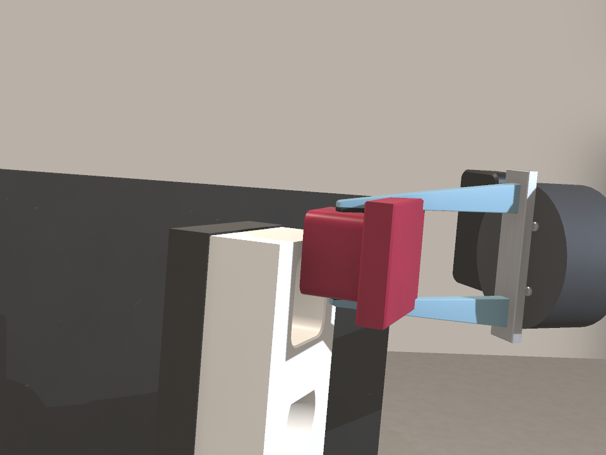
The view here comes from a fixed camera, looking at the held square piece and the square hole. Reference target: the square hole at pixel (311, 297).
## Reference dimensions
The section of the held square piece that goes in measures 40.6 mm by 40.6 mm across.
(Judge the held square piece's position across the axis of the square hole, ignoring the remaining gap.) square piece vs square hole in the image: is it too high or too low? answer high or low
high

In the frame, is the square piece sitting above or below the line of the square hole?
Above

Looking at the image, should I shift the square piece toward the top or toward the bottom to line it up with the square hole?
Shift it toward the bottom of the image.

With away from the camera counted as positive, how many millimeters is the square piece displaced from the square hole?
-5 mm
